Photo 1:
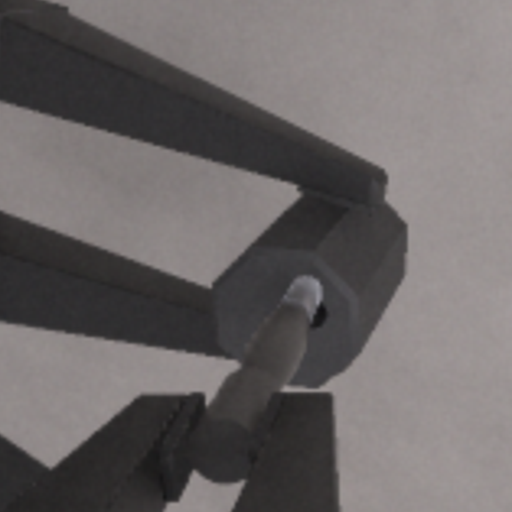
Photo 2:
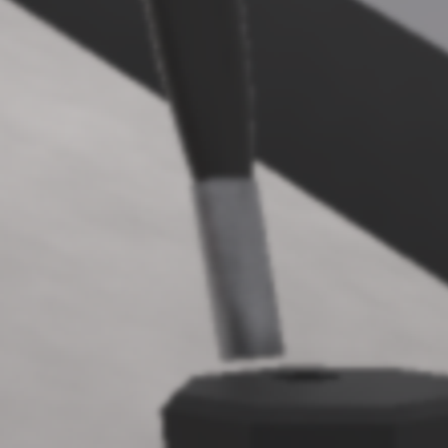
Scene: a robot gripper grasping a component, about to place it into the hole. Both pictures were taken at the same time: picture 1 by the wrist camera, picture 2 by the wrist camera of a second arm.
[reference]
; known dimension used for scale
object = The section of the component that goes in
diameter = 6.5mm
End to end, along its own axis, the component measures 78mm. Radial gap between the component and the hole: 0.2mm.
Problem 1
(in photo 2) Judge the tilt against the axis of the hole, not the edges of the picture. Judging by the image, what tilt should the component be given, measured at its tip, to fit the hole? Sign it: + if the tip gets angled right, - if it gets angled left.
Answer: -5°
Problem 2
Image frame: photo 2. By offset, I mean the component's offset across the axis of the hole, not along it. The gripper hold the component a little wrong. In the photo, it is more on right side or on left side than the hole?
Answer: Left side
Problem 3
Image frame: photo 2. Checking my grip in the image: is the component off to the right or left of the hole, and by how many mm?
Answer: Left, 5.2 mm
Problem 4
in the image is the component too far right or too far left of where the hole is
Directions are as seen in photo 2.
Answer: too far left
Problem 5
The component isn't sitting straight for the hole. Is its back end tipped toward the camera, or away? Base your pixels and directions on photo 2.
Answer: Away
